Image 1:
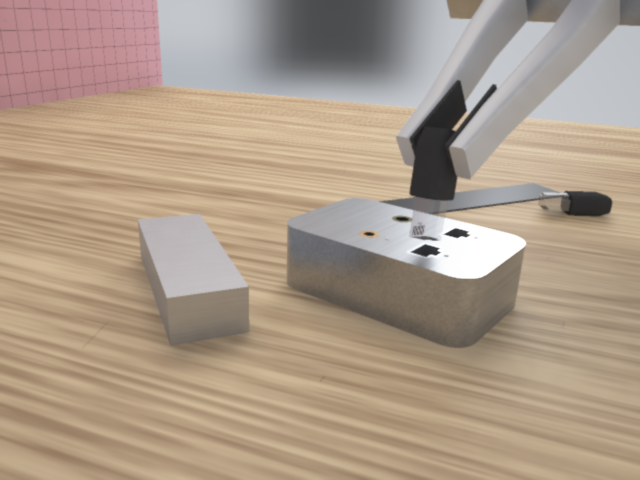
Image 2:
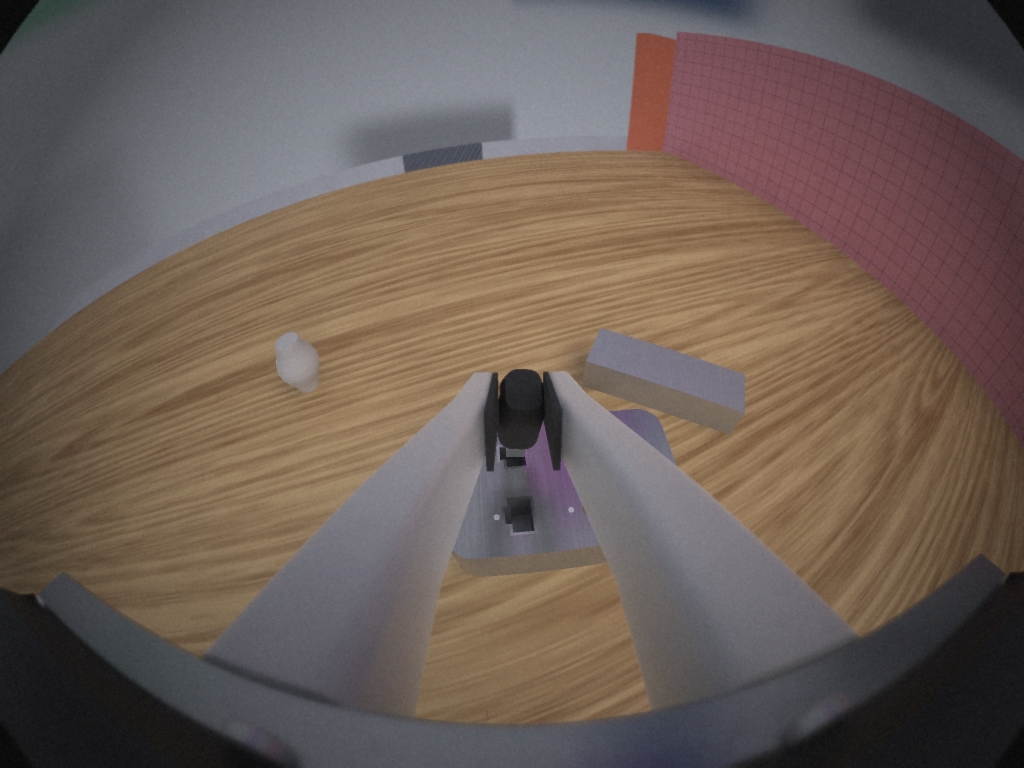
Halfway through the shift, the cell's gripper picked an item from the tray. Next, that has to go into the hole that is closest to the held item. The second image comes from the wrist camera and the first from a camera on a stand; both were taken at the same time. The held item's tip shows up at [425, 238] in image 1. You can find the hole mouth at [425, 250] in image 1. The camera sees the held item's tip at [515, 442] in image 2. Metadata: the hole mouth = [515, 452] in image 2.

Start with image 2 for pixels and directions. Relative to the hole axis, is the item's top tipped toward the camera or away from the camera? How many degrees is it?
Toward, 12.0°

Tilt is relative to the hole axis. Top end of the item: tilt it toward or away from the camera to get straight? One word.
away

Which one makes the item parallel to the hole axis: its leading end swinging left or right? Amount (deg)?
Right, 3.7°

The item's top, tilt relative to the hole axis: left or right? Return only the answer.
Right

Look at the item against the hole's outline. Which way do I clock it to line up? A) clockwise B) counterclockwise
B

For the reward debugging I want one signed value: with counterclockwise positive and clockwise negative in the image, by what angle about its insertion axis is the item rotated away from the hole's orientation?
-4.8°
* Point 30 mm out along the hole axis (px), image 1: [433, 171]
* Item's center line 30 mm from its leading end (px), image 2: [521, 405]
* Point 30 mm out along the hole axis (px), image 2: [514, 401]
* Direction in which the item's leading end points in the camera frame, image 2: [-0.05, 0.49, 0.87]
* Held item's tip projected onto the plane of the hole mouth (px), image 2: [515, 449]
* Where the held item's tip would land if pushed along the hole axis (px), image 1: [423, 251]

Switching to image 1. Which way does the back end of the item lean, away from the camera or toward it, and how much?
Away from the camera, 12.2 degrees.
